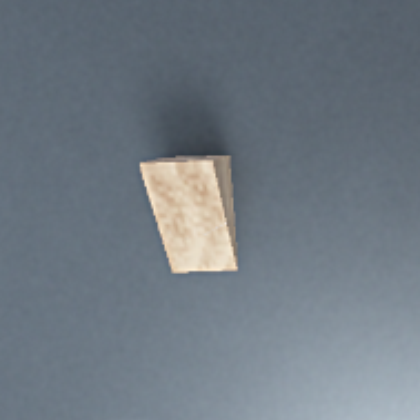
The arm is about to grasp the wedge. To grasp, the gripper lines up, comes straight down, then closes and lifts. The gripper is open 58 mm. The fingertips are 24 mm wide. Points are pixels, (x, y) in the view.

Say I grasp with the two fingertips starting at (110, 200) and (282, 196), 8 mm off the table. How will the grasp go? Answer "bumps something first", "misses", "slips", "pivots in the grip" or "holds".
holds
